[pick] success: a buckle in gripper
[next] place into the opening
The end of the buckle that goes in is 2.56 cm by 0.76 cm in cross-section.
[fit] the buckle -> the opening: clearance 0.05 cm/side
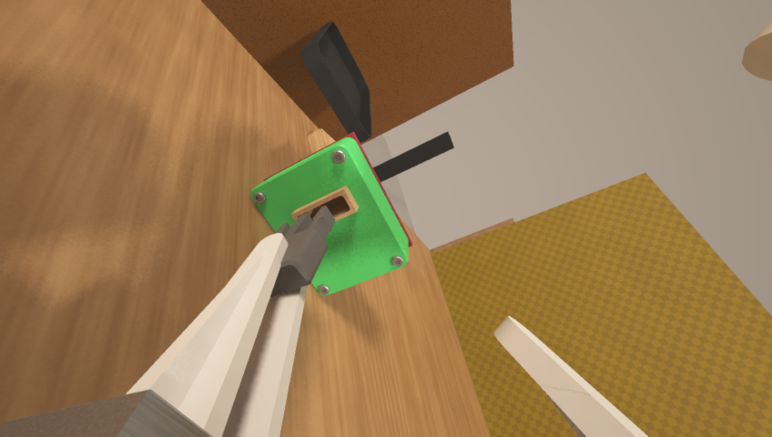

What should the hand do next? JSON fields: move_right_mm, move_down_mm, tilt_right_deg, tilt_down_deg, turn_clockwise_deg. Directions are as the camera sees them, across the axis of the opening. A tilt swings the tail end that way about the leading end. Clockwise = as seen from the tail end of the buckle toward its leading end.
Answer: {"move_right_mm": 0.7, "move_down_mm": 4.1, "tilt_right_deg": 3, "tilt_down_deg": -8, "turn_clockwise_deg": 0}
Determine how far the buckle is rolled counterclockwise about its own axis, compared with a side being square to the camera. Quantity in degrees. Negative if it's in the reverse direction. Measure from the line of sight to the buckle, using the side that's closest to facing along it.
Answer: -28
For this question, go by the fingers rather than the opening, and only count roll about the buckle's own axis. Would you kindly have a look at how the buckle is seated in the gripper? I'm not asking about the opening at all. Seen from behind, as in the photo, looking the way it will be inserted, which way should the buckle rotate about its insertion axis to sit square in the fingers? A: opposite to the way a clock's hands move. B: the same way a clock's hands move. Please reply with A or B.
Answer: B
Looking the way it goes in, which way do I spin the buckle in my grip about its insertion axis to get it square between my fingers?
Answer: Clockwise
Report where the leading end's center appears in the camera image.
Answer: [308, 221]
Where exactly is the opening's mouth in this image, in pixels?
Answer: [323, 213]
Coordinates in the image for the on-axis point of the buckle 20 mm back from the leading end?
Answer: [289, 251]
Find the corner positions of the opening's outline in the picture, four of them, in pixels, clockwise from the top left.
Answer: [296, 216], [342, 194], [351, 210], [305, 230]
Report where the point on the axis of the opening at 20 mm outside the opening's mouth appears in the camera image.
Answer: [310, 232]
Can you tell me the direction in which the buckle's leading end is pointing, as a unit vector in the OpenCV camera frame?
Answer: [0.13, -0.53, 0.84]
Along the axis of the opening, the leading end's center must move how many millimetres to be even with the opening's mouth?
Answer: 18.7 mm
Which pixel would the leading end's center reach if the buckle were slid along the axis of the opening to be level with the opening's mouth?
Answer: [321, 205]
